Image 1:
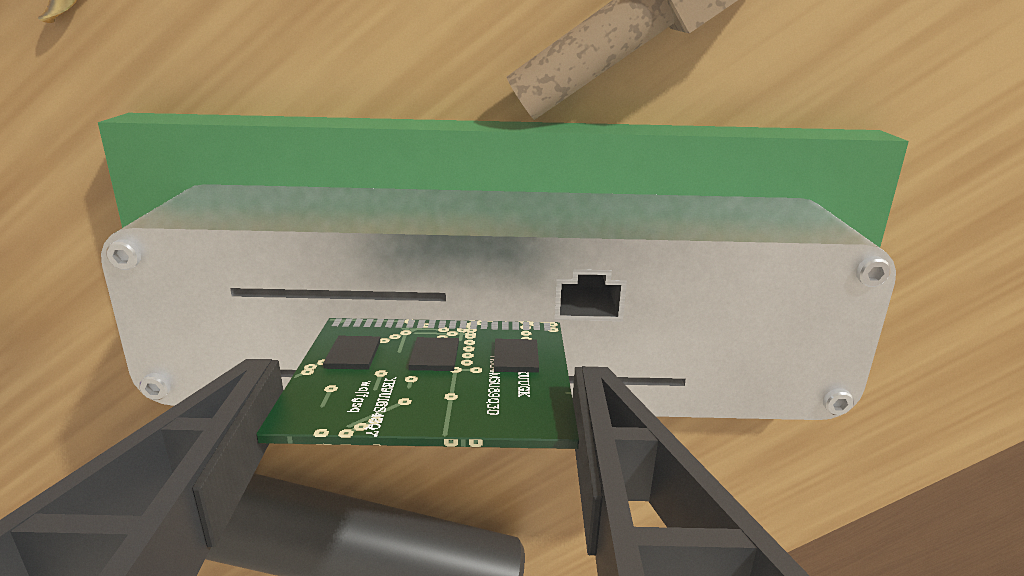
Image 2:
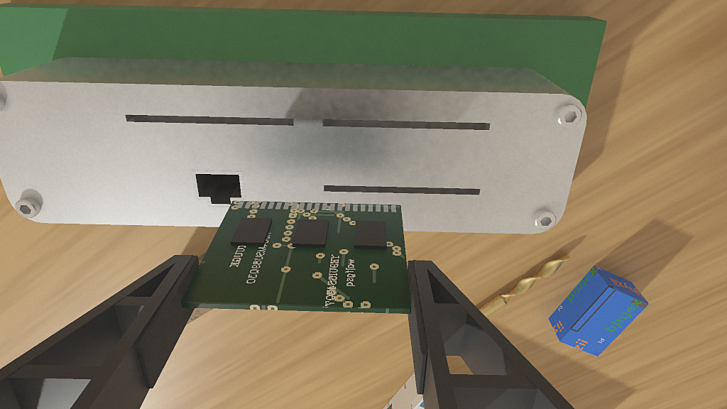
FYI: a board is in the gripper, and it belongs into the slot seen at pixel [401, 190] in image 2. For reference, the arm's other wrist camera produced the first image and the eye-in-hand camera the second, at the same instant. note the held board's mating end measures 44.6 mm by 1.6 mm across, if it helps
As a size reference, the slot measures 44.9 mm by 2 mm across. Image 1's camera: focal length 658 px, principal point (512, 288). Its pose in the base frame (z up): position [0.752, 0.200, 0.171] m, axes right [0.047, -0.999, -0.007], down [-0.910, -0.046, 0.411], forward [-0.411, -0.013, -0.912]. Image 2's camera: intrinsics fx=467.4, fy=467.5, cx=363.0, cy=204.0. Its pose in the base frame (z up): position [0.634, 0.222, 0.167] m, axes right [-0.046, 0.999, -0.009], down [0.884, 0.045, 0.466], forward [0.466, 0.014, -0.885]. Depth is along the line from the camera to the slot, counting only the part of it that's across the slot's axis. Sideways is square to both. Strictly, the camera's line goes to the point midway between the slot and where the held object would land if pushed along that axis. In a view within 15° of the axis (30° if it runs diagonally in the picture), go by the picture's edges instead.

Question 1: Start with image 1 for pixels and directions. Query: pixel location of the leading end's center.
(444, 323)
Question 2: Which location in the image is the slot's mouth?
(338, 294)
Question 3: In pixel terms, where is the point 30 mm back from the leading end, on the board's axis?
(426, 405)
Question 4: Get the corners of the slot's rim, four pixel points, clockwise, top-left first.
(230, 288), (445, 292), (445, 301), (231, 296)
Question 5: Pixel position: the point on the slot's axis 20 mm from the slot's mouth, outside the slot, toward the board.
(311, 341)
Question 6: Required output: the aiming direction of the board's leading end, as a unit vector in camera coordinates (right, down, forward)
[0.00, -0.37, 0.93]
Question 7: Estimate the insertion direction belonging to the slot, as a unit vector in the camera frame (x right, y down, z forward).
[0.01, -0.41, 0.91]
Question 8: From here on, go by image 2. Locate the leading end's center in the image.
(316, 204)
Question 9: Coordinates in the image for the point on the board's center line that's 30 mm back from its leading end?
(302, 277)
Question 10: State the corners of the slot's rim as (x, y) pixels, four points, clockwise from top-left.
(323, 185), (480, 188), (479, 194), (323, 191)
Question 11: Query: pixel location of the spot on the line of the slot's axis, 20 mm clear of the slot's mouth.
(407, 225)
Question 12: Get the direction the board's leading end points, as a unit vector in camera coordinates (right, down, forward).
[0.02, -0.51, 0.86]
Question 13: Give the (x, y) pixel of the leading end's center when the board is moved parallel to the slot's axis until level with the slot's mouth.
(320, 186)
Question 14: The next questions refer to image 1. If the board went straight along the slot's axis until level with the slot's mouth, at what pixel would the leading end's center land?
(450, 299)
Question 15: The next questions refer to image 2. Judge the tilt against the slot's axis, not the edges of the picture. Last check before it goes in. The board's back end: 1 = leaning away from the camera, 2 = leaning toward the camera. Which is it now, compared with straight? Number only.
1
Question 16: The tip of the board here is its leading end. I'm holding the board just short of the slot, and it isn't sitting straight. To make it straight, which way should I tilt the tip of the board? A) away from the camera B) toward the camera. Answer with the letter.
A
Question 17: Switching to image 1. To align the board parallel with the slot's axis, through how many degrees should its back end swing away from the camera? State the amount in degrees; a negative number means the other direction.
2.7
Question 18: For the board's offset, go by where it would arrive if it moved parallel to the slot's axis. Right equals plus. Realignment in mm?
-21.8 mm
